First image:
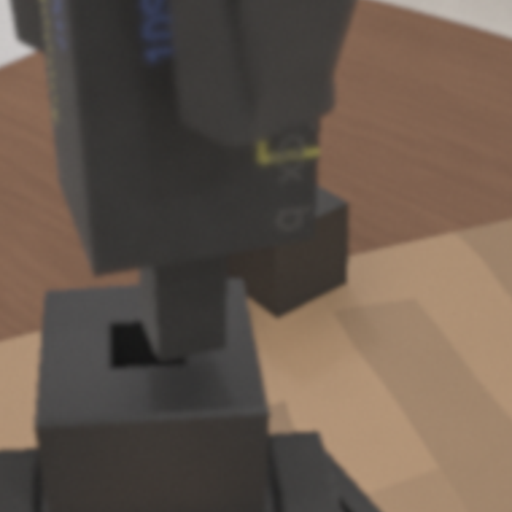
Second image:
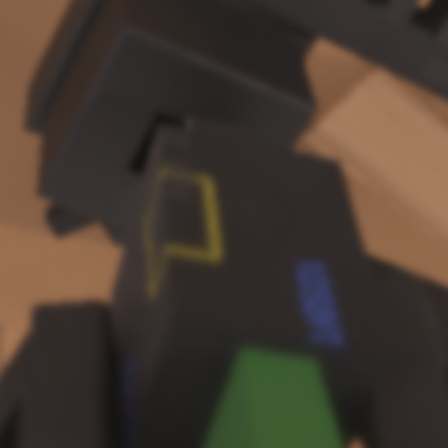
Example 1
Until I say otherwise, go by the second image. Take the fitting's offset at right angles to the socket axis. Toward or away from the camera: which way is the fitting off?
Toward the camera
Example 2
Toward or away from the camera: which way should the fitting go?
Away from the camera
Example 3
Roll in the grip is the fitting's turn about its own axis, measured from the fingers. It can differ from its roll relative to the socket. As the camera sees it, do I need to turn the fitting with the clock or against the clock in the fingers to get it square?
against
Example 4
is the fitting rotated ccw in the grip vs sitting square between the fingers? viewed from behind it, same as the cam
no
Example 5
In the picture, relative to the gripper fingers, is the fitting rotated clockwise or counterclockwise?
It's rotated clockwise.
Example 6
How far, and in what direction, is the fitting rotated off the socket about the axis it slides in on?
12 degrees counterclockwise
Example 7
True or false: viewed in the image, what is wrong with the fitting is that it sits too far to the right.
True
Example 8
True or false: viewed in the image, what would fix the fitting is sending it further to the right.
False
